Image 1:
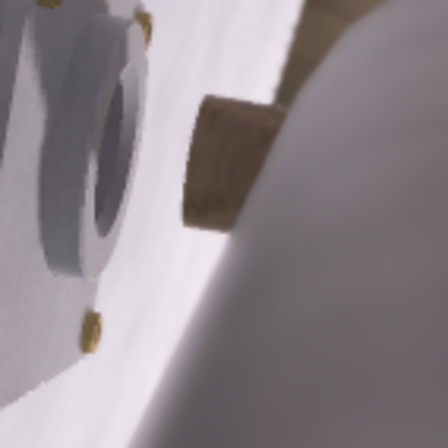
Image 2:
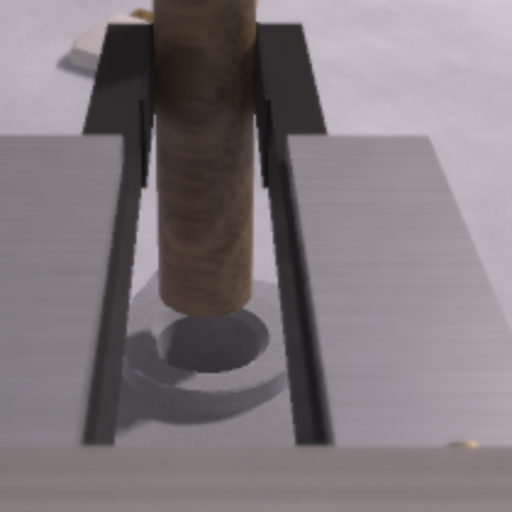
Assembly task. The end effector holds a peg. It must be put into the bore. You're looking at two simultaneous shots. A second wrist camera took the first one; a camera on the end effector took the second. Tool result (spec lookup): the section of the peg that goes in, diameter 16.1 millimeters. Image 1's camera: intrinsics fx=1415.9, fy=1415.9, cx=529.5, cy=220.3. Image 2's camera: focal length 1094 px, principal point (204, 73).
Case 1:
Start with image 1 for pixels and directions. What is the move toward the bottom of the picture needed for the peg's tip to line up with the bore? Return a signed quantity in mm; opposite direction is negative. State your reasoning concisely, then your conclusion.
Tip at (196, 160), bore at (117, 150)
Gap along the axis ≈ 9.3 mm
Pushed straight in, it lands at (117, 147)
Its miss has a component of 3.6 px toward the top of the picture
Scale that way ≈ 8.44 px/mm
Offset = 3.6 / 8.44 = 0.4 mm
Final answer: 0.4

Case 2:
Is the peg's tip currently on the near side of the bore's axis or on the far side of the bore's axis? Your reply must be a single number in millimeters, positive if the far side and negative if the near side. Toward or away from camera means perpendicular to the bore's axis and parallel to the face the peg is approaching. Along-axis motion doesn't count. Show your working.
Image 1: tip at (196, 160), bore at (117, 150)
Image 2: tip at (205, 290), bore at (208, 335)
Let g be the gap along the axis, d the offset away from image 1's camera, and s the offset downward in image 1
s ≈ -0.4 mm
In image 1 it looks 9.1 mm out along the axis: 0.98 g + 0.18 d = 9.1
In image 2 it looks -0.5 mm across the axis (right is positive): 0.38 d + 0.92 s = -0.5
Solving: g = 9.3 mm, d = -0.3 mm
Final answer: -0.3
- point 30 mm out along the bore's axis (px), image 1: (368, 193)
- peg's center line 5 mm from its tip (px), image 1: (238, 167)
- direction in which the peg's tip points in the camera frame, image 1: [-0.98, -0.16, -0.11]
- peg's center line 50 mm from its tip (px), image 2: (204, 12)
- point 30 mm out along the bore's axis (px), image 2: (208, 181)
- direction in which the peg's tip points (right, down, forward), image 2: [0.00, 0.93, 0.36]
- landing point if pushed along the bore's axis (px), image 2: (205, 336)

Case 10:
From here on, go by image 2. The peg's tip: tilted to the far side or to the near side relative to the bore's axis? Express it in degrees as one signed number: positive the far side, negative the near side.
0
